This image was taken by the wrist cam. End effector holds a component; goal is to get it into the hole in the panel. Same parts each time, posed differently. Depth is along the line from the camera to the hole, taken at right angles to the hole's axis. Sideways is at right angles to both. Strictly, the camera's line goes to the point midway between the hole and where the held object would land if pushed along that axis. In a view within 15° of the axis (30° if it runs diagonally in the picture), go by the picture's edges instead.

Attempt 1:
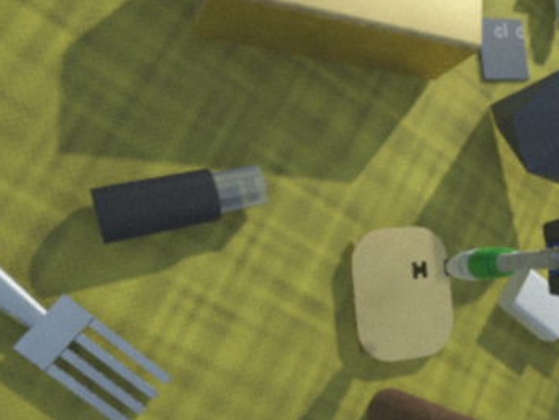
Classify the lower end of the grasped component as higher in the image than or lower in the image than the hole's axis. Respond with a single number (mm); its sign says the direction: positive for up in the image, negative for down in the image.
0.0
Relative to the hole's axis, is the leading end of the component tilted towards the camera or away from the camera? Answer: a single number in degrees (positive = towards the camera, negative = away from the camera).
0
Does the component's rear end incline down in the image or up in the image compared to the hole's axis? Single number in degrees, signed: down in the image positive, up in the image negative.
0
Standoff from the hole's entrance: 17.3 mm

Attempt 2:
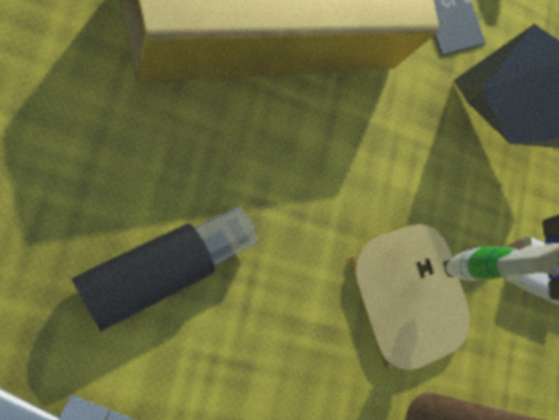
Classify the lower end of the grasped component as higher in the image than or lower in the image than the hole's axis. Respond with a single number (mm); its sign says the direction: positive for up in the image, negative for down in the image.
-0.8
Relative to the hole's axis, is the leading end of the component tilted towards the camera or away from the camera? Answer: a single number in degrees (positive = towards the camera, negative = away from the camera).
-2
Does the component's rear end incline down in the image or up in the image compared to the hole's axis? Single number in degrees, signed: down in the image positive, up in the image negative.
2
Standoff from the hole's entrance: 10.5 mm

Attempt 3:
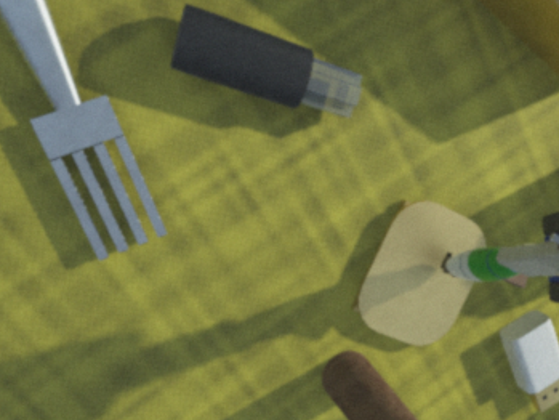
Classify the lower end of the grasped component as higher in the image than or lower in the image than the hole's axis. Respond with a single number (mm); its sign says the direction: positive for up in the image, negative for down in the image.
-1.9
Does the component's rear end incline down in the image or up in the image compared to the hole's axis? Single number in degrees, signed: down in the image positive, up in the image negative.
-17
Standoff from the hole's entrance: 2.7 mm

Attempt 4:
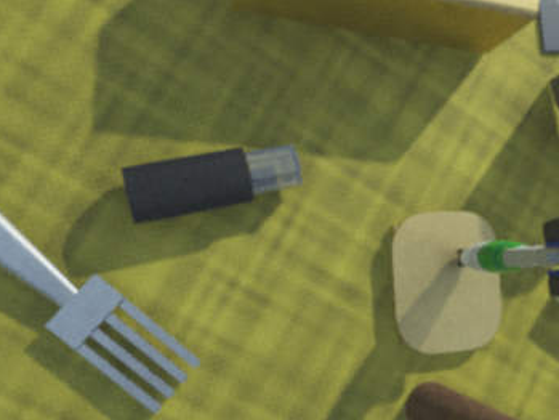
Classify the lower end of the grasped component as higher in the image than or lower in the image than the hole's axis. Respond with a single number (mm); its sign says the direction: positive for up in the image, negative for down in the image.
0.0
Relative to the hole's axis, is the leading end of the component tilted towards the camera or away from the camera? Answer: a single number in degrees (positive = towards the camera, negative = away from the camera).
0
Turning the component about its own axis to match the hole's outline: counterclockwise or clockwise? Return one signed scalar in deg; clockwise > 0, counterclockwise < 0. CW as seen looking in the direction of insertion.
1
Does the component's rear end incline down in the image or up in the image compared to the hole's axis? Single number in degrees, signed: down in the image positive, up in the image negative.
2
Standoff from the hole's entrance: 1.1 mm

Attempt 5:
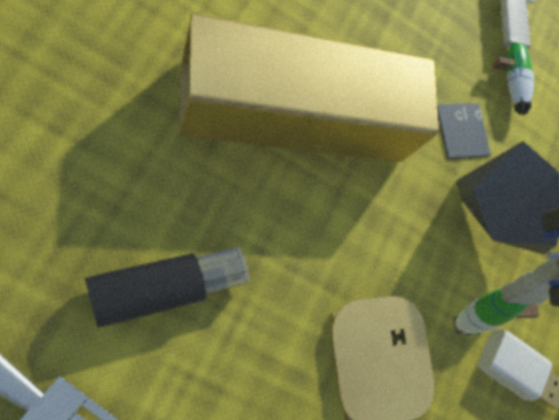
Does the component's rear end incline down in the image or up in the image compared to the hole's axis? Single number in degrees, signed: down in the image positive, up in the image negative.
-11
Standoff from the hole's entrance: 33.9 mm
